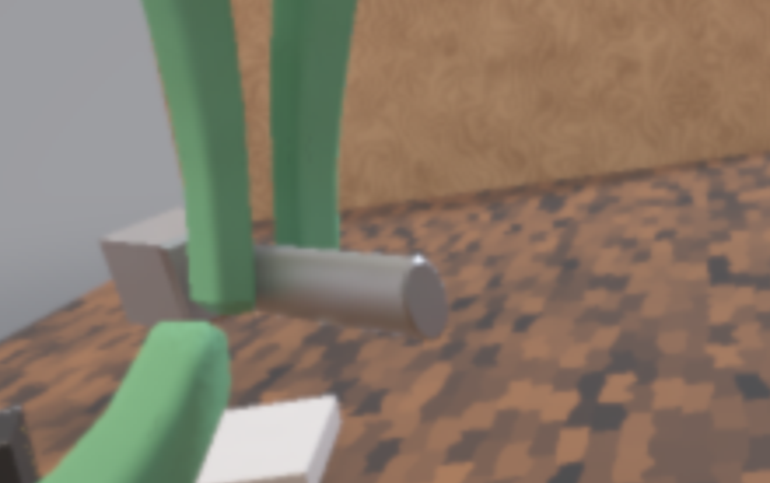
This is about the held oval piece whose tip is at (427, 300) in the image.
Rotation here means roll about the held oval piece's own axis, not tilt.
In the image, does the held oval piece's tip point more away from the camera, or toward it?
Toward
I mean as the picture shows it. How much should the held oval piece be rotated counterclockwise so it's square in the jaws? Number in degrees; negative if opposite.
-17
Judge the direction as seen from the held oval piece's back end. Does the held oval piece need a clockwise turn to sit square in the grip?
No
